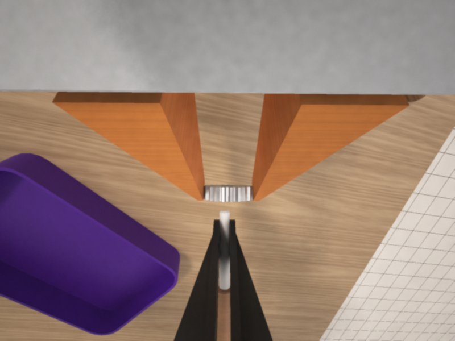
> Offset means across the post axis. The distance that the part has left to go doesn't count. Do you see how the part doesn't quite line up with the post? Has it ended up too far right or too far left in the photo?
It's ended up too far right.

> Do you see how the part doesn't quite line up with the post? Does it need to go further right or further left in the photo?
It needs to go further left.

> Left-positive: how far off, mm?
-2.1 mm
